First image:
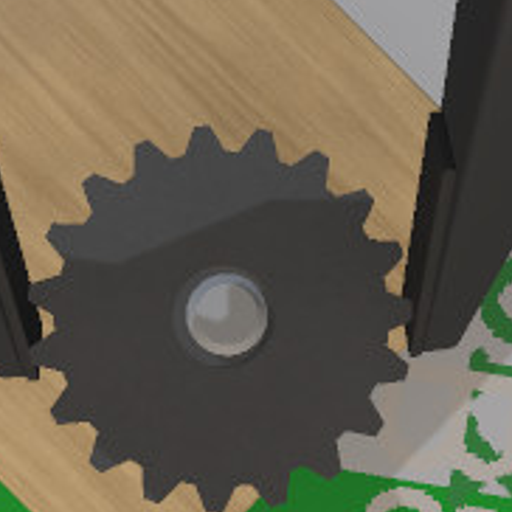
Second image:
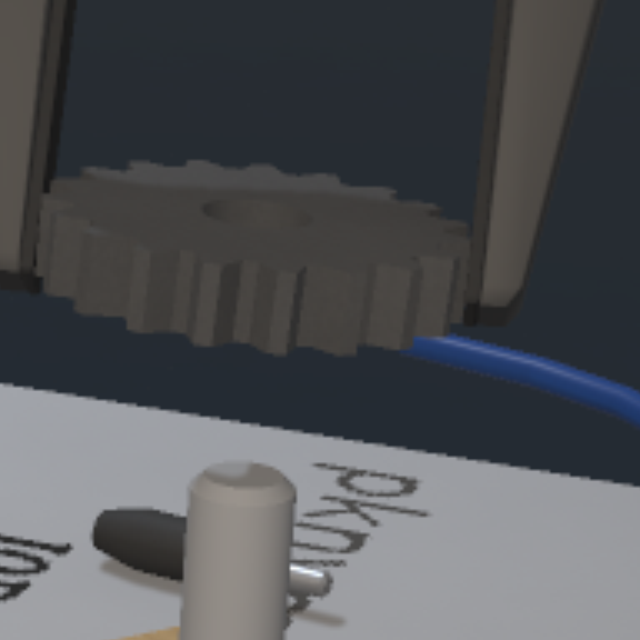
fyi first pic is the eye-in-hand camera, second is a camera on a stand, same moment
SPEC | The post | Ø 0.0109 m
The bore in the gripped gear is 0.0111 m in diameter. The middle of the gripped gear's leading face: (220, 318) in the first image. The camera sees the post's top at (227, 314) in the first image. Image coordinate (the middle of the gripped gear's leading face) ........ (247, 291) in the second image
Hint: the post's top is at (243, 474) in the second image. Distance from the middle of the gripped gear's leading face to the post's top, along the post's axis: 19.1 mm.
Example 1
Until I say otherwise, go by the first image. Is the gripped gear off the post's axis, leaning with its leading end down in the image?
yes
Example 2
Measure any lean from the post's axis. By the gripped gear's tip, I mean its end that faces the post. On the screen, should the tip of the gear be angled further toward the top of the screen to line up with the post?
Yes
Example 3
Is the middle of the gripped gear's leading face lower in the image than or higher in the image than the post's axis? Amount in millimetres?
0.1 mm lower
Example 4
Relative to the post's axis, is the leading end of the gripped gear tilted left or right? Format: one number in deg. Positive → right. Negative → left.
-3
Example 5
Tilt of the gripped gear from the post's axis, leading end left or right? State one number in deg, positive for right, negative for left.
-3
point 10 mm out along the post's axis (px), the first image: (228, 316)
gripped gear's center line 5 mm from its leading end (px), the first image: (222, 317)
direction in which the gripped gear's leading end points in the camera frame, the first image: [-0.10, 0.07, 0.99]
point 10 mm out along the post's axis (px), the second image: (250, 380)
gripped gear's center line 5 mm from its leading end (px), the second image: (253, 242)
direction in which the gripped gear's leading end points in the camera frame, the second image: [-0.07, 0.91, 0.40]
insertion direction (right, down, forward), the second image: [-0.01, 0.91, 0.42]
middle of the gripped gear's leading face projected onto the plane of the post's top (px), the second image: (233, 474)
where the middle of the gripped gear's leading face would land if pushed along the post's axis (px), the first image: (219, 315)
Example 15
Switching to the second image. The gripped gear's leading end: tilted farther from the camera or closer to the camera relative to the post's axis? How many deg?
1° closer
